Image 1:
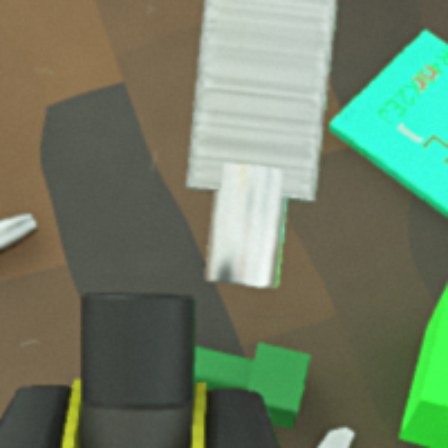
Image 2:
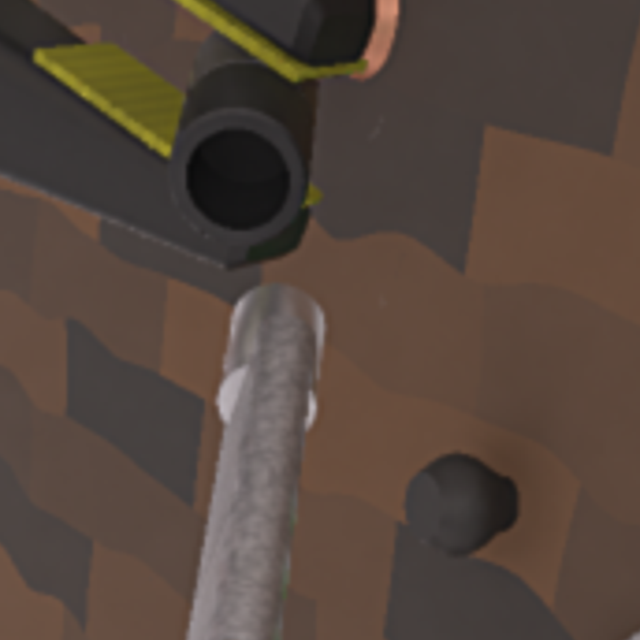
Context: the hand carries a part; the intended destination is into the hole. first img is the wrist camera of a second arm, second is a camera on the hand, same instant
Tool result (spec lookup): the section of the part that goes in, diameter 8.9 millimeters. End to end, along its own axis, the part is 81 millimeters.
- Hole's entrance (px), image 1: (138, 294)
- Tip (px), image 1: (241, 284)
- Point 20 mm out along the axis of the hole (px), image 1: (141, 111)
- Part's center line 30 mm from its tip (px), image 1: (268, 26)
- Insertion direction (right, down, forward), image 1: [-0.02, 0.99, 0.10]
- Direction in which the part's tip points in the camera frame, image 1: [-0.11, 0.99, 0.10]
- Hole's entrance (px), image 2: (237, 180)
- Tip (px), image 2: (279, 322)
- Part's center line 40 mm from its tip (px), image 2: (238, 595)
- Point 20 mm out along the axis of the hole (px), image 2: (219, 281)
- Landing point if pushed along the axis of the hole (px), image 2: (280, 316)
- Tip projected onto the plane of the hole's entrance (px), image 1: (240, 295)
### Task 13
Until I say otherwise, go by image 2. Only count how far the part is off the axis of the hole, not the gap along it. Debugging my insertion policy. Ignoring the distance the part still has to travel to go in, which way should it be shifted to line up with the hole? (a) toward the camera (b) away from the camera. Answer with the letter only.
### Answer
a
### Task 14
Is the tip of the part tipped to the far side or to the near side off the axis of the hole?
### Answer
Near side
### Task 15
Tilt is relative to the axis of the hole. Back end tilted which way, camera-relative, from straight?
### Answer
Away from the camera.
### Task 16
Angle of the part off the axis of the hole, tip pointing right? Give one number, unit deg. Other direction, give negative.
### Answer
1
